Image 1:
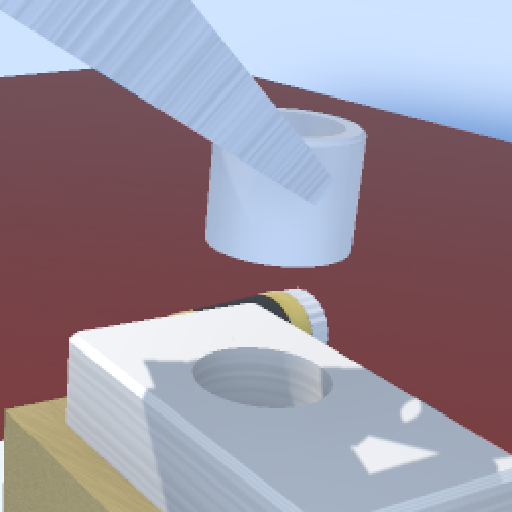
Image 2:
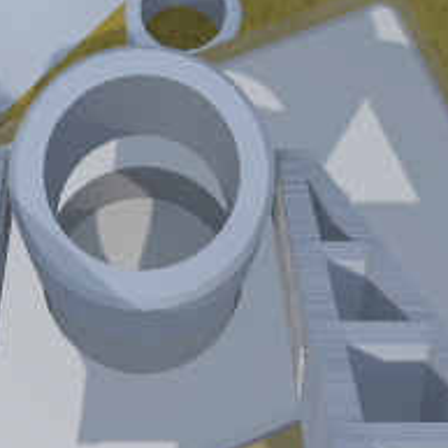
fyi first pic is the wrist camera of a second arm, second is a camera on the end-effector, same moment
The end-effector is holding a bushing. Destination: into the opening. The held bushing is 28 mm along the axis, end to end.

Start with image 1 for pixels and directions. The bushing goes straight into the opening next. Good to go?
Yes. It's lined up and straight, so slide it straight in.
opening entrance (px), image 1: [262, 376]
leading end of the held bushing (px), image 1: [277, 242]
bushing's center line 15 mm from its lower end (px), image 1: [284, 178]
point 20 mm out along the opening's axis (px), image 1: [271, 298]
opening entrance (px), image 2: [142, 266]
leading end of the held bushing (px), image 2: [142, 219]
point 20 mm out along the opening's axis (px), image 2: [142, 240]
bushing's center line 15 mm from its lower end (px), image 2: [142, 193]
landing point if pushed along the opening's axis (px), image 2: [142, 265]
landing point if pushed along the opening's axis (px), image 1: [263, 376]
